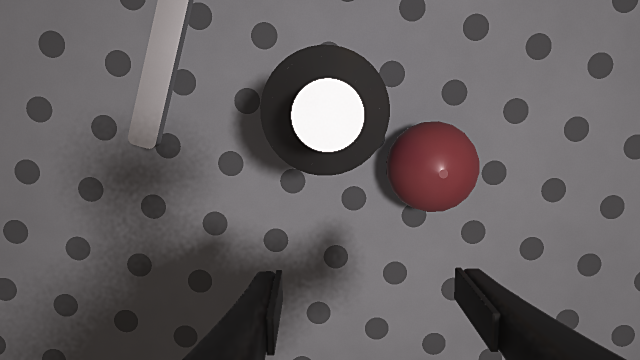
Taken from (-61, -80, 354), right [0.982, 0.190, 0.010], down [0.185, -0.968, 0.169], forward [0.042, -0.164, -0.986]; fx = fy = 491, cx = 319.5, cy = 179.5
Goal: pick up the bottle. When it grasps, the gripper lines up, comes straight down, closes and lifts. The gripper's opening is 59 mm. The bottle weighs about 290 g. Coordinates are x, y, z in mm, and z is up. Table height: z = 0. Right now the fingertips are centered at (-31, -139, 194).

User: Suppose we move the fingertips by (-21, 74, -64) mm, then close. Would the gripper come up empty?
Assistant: Yes.

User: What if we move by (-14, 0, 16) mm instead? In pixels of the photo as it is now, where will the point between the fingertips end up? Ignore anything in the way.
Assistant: (331, 295)

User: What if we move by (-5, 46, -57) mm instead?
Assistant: (364, 136)

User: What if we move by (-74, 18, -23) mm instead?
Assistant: (180, 182)

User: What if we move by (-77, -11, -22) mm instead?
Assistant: (162, 254)

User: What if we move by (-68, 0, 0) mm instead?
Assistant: (173, 248)

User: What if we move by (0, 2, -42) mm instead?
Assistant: (359, 241)

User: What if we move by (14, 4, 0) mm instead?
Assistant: (411, 280)
